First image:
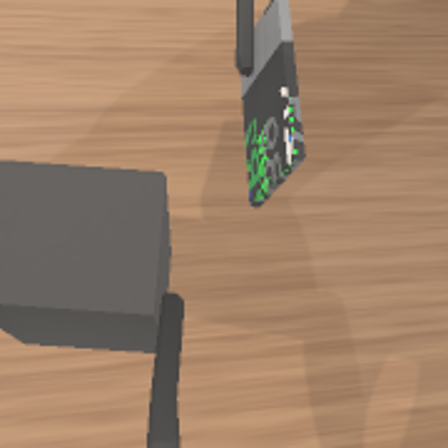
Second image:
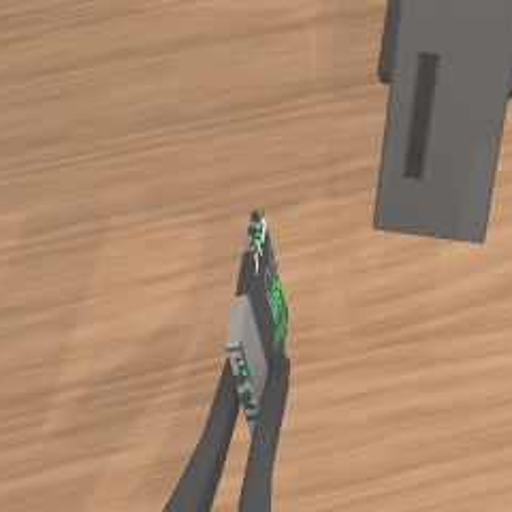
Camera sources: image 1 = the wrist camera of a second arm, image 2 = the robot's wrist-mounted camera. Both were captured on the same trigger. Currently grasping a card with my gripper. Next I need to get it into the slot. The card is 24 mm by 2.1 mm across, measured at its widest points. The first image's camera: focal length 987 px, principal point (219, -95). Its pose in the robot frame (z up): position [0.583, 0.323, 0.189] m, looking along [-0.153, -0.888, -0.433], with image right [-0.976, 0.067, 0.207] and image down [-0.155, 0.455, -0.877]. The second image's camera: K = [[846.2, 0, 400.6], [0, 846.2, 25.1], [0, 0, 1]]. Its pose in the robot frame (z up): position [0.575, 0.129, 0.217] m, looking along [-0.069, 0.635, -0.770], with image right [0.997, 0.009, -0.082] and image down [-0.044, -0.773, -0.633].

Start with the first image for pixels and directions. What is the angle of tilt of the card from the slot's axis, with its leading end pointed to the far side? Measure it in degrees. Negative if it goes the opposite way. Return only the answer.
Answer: -7
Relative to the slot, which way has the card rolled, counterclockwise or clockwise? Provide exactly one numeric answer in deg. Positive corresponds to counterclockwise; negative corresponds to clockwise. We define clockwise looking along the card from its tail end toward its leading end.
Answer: 14
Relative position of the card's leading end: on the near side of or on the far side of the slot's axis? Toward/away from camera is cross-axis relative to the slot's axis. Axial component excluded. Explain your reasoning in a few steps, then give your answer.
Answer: The first image: leading end at (276, 184), slot at (125, 215)
The second image: leading end at (270, 264), slot at (420, 118)
Let g be the gap along the axis, d the offset away from the first image's camera, and s the offset to the right in the first image
s ≈ 23.4 mm
In the first image it looks 7.3 mm out along the axis: 0.98 g - 0.19 d + 0.02 s = 7.3
In the second image it looks 28.6 mm out along the axis: 0.38 g + 0.92 d - 0.05 s = 28.6
Solving: g = 12.3 mm, d = 27.3 mm
So: Far side
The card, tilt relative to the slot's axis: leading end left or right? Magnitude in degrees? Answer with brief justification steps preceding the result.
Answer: Leading end at (276, 184)
30 mm back along its center line: (262, 31)
If it were straight, that would be at (282, 23)
The difference has a component of 17.9 px left
At about 5.26 px/mm, that's 17.9 / 5.26 = 3.4 mm
Its tail end leans asin(3.4 / 30) = 7° that way, so its leading end points right
So: Right, 7°
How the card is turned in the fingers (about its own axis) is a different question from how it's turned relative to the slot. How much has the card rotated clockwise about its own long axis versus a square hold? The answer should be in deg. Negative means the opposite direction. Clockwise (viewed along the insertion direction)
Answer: -13
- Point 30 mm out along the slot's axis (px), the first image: (146, 22)
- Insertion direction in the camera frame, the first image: [-0.06, 0.87, -0.48]
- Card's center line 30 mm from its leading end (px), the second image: (251, 397)
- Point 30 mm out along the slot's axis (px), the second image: (413, 193)
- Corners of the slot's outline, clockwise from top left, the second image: (420, 54), (437, 56), (420, 180), (403, 178)
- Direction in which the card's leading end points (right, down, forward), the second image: [-0.04, -0.40, 0.92]
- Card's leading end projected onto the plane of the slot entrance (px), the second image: (283, 230)
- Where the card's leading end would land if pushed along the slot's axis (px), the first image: (273, 258)
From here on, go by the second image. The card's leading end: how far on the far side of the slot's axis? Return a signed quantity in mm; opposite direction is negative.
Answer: 29.6
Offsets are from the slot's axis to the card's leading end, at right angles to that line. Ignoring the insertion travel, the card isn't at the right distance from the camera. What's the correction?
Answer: Bring it closer to the camera.
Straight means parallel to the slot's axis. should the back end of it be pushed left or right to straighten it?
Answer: left
